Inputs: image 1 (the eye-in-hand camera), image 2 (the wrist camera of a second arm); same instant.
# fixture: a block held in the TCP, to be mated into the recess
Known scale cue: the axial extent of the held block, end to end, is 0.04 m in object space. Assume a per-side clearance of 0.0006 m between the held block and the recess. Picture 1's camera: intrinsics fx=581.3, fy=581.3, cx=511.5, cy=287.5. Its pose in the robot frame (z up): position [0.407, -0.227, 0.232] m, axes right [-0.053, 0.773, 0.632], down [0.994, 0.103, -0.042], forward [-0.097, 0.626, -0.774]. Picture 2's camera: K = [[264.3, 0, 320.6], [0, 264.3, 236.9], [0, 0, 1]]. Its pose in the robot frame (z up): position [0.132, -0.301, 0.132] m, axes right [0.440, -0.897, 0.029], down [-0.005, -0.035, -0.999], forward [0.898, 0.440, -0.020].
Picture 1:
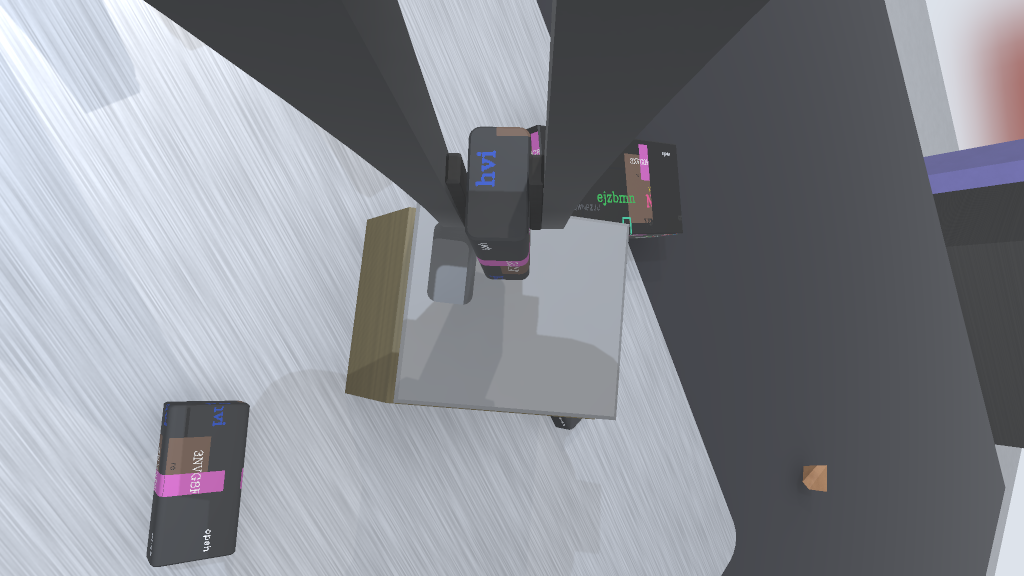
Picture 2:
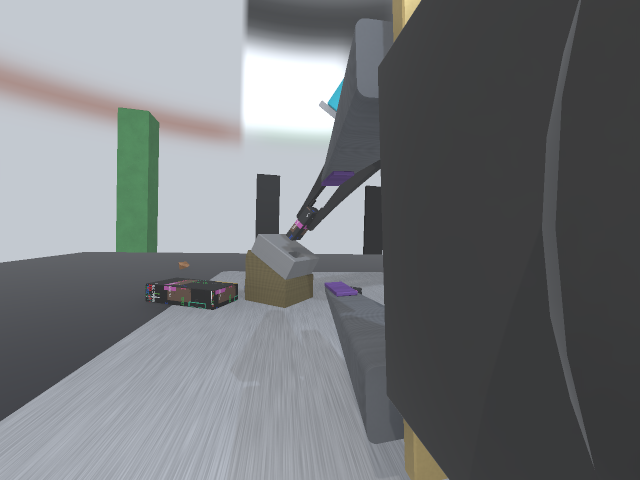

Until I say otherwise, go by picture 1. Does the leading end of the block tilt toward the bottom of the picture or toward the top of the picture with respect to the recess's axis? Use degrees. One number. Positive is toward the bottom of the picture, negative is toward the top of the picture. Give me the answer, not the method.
2
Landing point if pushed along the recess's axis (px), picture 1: (496, 250)
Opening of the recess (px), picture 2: (296, 254)
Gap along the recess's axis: 16.2 mm
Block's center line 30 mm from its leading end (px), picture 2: (308, 217)
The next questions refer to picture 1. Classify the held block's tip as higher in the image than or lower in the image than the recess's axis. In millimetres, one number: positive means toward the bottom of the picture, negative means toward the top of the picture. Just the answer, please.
-3.7
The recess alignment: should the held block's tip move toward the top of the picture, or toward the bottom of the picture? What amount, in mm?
Down, 3.7 mm
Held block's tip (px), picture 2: (293, 237)
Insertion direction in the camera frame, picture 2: [-0.44, 0.86, 0.25]
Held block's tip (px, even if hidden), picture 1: (507, 238)
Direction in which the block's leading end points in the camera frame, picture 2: [-0.59, 0.73, 0.35]
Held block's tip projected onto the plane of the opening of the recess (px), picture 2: (287, 249)
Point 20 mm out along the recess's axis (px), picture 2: (304, 239)
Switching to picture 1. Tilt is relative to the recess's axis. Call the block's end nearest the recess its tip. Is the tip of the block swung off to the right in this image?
Yes.
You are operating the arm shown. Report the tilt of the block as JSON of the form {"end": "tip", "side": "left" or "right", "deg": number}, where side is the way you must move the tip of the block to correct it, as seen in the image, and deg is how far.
{"end": "tip", "side": "left", "deg": 13}
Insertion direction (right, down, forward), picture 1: [-0.19, 0.11, 0.98]
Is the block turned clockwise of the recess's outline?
No.
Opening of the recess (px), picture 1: (453, 262)
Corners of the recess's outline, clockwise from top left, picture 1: (435, 220), (479, 226), (471, 305), (426, 300)
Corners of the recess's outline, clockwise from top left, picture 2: (287, 252), (298, 251), (305, 256), (294, 258)
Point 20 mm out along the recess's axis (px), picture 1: (461, 249)
